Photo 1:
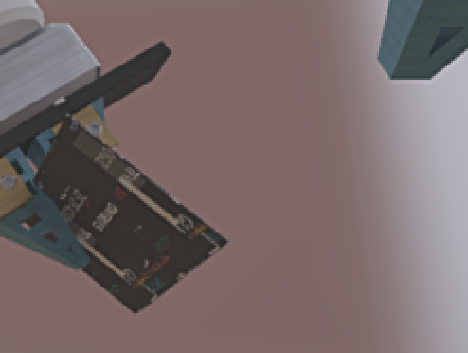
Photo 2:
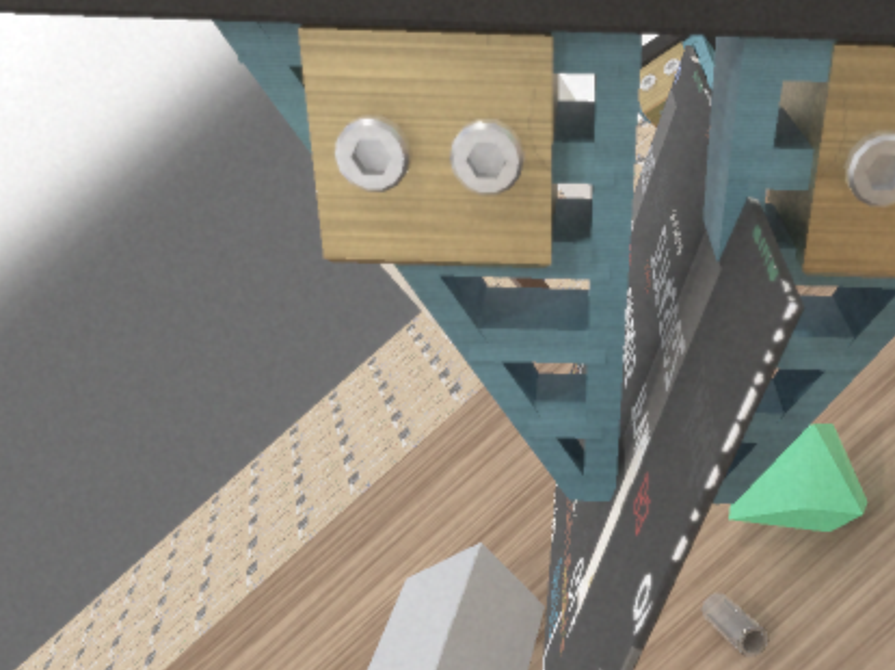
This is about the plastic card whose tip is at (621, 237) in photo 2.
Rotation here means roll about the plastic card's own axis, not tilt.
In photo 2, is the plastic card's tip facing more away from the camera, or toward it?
away
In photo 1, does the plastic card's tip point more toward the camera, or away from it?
toward
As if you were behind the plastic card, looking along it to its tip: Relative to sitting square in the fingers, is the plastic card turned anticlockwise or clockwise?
clockwise
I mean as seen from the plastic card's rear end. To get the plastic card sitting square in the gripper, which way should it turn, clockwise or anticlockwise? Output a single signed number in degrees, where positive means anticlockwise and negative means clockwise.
17
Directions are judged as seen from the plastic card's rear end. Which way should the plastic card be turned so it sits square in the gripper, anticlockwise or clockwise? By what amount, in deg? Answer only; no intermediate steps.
17 degrees anticlockwise
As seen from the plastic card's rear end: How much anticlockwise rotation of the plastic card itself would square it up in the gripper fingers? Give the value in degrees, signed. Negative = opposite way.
17
